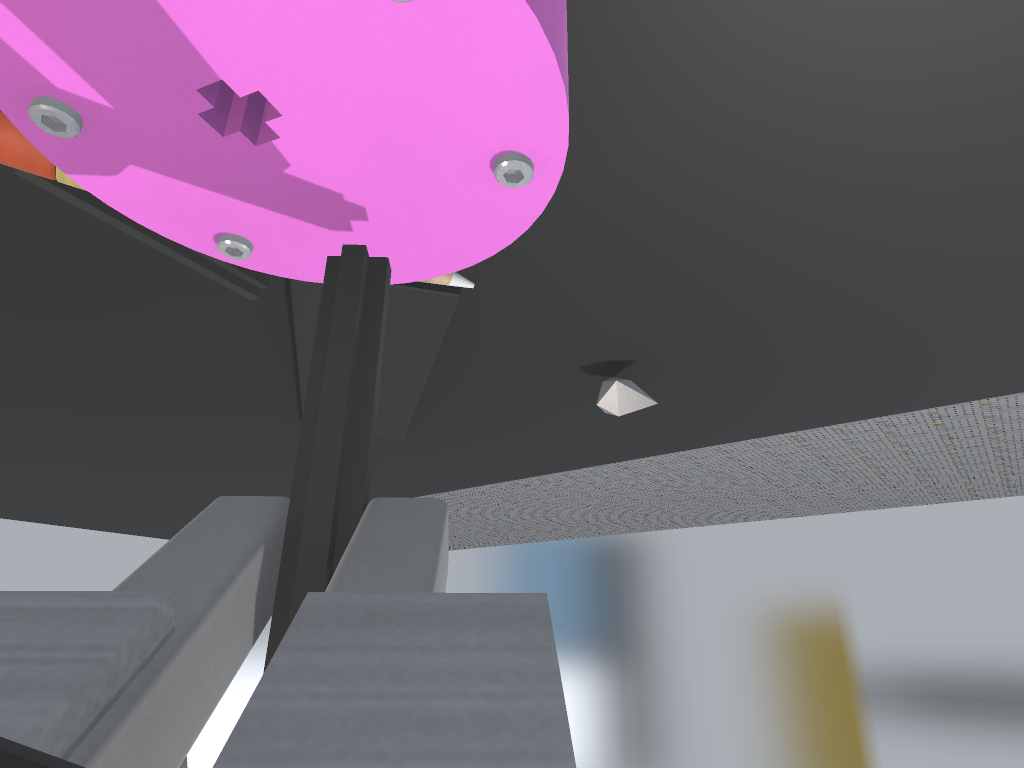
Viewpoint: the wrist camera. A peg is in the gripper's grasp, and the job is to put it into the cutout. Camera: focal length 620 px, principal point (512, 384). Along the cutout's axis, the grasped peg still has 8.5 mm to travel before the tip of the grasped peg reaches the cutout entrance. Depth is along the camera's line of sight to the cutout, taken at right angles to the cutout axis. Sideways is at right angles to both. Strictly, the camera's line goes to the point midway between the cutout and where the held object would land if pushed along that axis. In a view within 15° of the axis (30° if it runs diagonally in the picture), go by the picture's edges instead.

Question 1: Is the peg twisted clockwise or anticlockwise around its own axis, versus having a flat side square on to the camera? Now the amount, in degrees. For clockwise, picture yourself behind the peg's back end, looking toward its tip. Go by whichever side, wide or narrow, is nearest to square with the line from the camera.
anticlockwise, 14.1°
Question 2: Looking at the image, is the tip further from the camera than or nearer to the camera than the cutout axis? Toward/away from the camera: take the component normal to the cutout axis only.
further
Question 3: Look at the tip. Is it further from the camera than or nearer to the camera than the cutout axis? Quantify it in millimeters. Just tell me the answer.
further, 16.7 mm
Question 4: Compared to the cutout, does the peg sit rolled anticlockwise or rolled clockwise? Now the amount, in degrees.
clockwise, 24.8°
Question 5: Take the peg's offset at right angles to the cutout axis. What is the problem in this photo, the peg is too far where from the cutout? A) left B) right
B
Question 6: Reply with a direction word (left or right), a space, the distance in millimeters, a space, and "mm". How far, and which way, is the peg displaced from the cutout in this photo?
right 20.5 mm
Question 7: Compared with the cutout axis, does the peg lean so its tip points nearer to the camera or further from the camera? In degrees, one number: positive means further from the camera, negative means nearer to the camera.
2.7
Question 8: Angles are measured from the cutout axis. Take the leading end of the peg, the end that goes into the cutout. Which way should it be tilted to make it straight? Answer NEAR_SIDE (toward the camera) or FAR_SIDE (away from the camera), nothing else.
NEAR_SIDE
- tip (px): (359, 263)
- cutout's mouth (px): (240, 114)
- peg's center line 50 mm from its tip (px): (321, 570)
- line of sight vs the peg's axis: 55.1°
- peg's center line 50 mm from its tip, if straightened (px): (319, 572)
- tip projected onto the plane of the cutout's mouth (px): (365, 221)
